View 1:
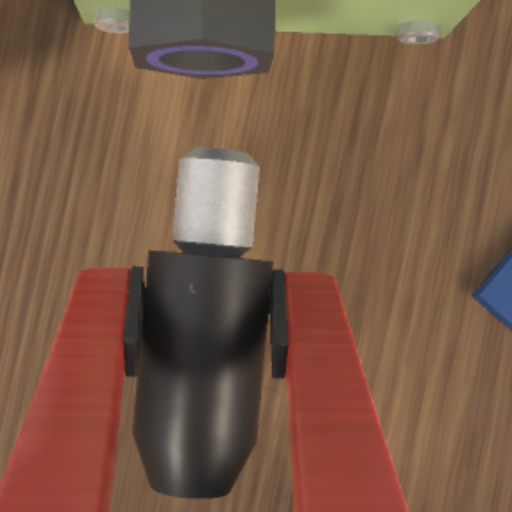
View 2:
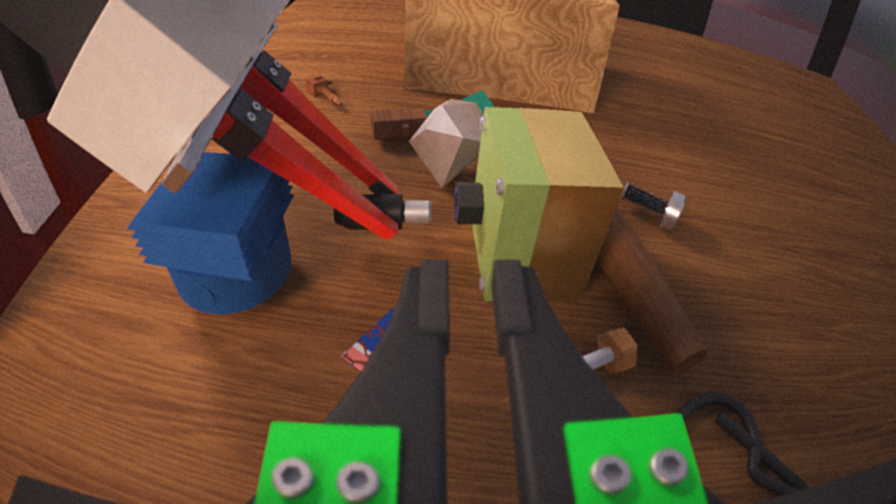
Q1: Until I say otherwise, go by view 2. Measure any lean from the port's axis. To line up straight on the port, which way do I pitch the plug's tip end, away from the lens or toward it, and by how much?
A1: Away from the lens, 5°
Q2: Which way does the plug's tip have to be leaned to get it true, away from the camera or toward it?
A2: Away
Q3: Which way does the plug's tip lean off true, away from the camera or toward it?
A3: Toward
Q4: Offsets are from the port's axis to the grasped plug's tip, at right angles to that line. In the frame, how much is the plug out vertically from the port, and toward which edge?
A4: 4 mm, toward the bottom edge
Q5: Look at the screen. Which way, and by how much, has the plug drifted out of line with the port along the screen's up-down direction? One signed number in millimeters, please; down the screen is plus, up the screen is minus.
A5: +4 mm
